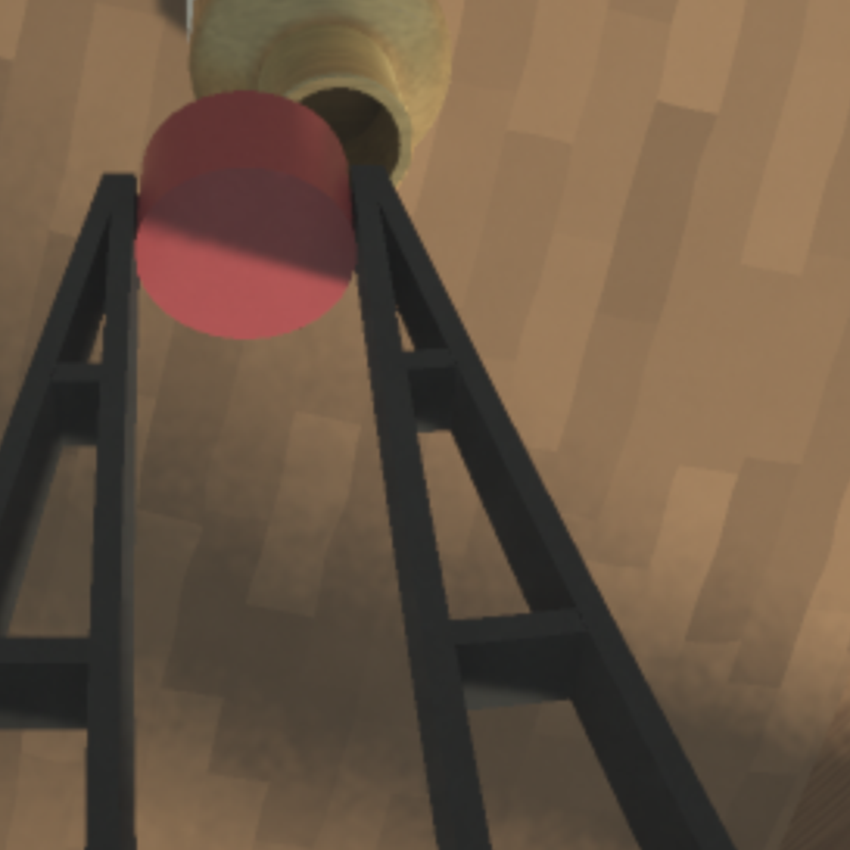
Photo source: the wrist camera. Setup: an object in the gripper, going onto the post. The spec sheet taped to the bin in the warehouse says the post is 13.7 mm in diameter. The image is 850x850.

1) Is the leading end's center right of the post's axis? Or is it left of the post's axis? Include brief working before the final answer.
Leading end at (244, 175), post at (338, 146)
Gap along the axis ≈ 6.0 mm
Pushed straight on, it lands at (243, 150)
Its miss has a component of 94.3 px left
Scale that way ≈ 11.2 px/mm
Offset = 94.3 / 11.2 = 8.4 mm
Final answer: Left
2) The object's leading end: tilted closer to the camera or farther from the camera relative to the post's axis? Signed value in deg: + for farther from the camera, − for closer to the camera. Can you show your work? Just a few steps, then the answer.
If it were straight, the object would be seen about 21° from end-on
It's seen about 36° from end-on
Its rear end leans 36 - 21 = 15° farther from the camera, so its leading end points closer to the camera
Final answer: -15
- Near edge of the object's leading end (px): (231, 89)
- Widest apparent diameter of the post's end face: 153 px
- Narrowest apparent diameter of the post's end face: 142 px
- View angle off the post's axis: 21°
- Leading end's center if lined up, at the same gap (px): (343, 171)
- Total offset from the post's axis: 8.4 mm
